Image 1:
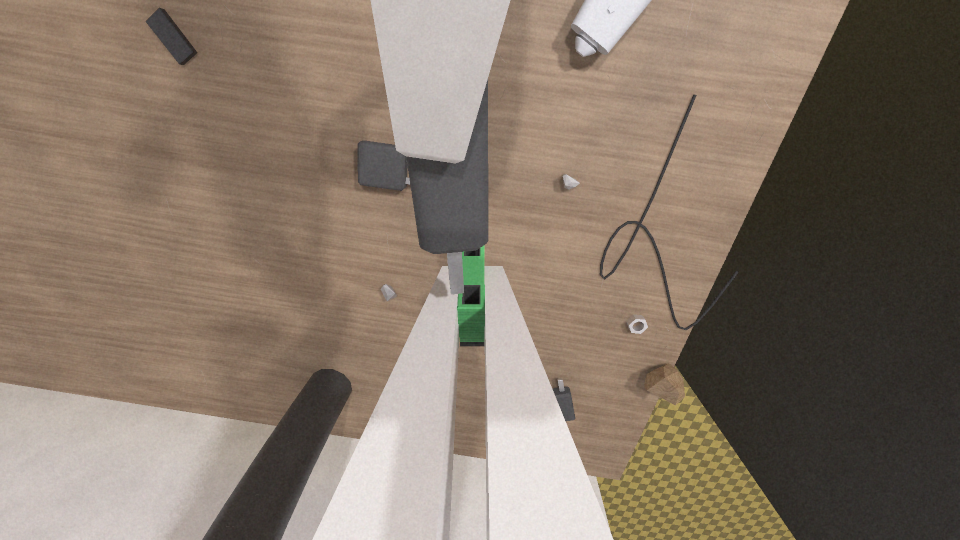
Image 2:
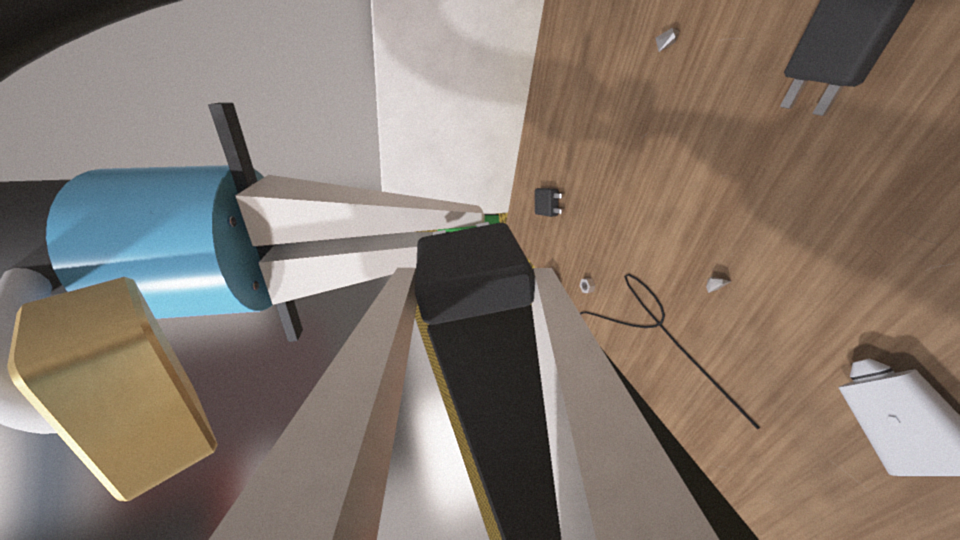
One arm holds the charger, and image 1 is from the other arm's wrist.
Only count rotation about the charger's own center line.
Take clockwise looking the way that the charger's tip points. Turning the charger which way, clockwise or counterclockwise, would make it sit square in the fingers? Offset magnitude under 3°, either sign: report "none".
clockwise
